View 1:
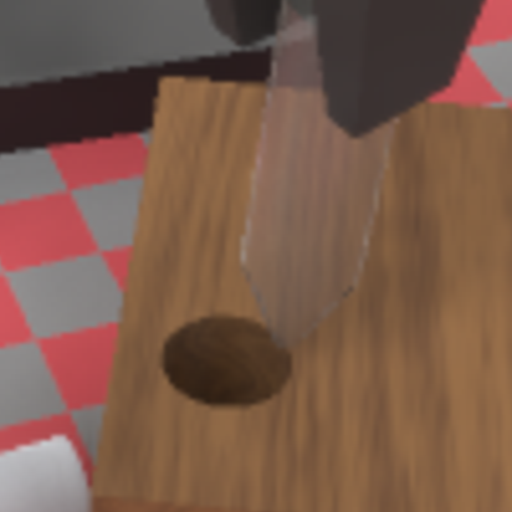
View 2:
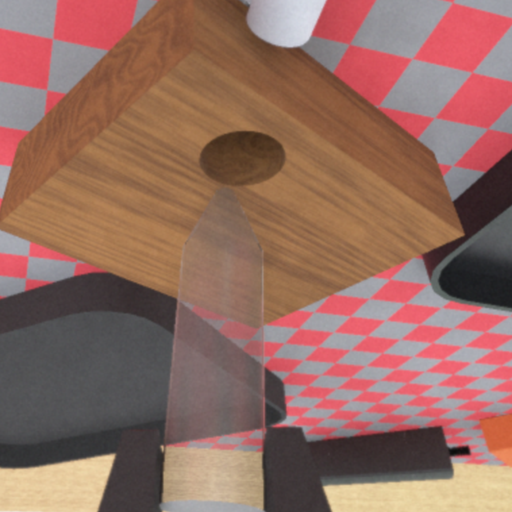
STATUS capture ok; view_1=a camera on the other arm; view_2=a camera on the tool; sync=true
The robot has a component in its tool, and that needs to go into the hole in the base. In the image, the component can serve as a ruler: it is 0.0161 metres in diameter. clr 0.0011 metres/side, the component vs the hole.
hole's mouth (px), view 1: (227, 360)
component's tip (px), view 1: (286, 338)
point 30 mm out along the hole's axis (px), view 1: (240, 191)
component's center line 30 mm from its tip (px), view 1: (318, 174)
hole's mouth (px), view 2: (242, 159)
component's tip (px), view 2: (225, 193)
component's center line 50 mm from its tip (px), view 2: (214, 452)
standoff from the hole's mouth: 3.2 mm
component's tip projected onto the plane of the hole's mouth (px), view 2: (224, 181)
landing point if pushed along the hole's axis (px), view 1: (284, 355)
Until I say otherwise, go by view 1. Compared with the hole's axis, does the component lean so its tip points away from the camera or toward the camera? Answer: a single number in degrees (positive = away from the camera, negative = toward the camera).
2.4
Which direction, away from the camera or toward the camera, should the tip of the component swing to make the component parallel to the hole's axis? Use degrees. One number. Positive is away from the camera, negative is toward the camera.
-2.4
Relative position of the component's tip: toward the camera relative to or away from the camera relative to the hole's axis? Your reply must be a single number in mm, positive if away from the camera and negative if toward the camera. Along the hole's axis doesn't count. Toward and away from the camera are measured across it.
2.2
